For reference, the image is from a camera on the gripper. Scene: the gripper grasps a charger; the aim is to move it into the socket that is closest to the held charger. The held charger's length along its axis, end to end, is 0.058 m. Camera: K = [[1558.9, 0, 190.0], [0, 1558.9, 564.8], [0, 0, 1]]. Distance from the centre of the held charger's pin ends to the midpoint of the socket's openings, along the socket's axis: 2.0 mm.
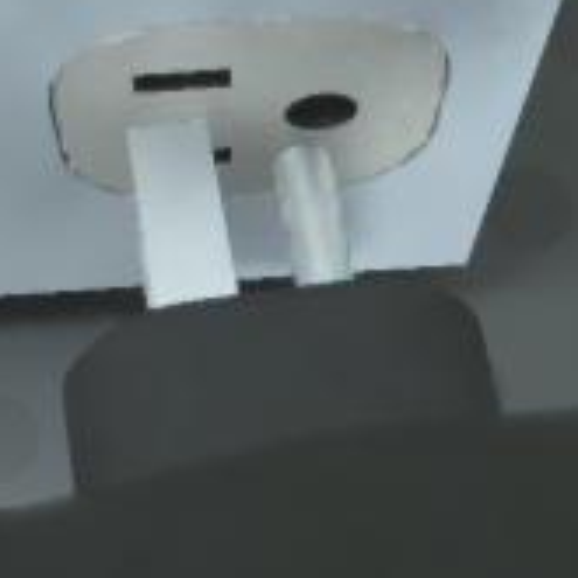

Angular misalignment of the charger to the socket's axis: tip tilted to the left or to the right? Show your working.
Tip at (229, 166)
20 mm back along its center line: (268, 377)
If it were straight, that would be at (246, 396)
The difference has a component of 23.8 px to the right
At about 12.63 px/mm, that's 23.8 / 12.63 = 1.9 mm
Its rear end leans asin(1.9 / 20) = 5° that way, so its tip points to the left
Answer: left
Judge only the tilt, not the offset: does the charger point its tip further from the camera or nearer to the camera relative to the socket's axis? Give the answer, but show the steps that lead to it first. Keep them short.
If it were straight, the charger would be seen about 64° from end-on
It's seen about 54° from end-on
Its rear end leans 64 - 54 = 10° nearer to the camera, so its tip points further from the camera
Answer: further
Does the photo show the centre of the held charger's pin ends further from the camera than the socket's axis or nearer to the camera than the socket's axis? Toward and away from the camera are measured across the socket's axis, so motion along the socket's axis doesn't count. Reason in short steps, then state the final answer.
Tip at (229, 166), socket at (248, 117)
Gap along the axis ≈ 2.0 mm
Pushed straight in, it lands at (228, 144)
Its miss has a component of 25.3 px further from the camera
Scale that way ≈ 5.87 px/mm
Offset = 25.3 / 5.87 = 4.3 mm
Answer: further
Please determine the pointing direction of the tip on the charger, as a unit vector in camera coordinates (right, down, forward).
[-0.14, -0.92, 0.37]
